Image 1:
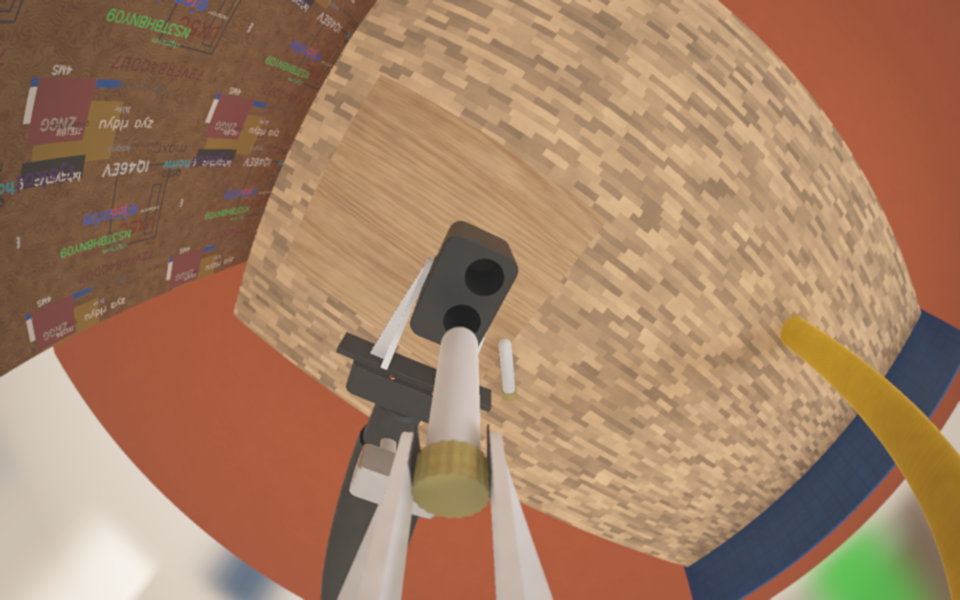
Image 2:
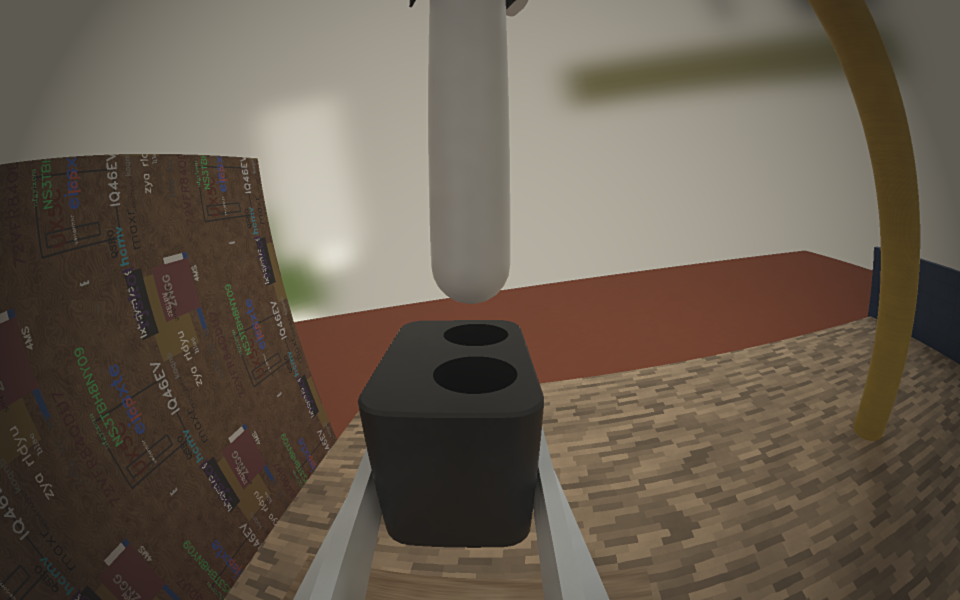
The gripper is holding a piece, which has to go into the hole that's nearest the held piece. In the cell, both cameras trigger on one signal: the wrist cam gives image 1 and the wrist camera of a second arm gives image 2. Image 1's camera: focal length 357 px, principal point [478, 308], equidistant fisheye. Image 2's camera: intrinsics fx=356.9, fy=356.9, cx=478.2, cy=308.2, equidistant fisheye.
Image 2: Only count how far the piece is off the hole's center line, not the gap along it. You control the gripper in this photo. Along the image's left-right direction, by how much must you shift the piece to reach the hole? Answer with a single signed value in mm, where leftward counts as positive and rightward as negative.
-0.7 mm

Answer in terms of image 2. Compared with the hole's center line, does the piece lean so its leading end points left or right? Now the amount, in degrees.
0°
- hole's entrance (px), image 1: [461, 321]
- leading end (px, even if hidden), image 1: [460, 337]
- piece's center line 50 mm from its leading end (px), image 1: [456, 394]
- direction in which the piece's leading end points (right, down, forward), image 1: [-0.02, -0.40, 0.92]
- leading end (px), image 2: [471, 301]
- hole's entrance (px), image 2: [475, 373]
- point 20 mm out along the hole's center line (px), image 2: [474, 298]
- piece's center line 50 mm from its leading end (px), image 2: [468, 95]
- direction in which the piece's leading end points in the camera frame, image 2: [0.01, 0.96, 0.28]
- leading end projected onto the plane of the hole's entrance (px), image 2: [472, 373]
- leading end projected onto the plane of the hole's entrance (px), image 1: [460, 321]
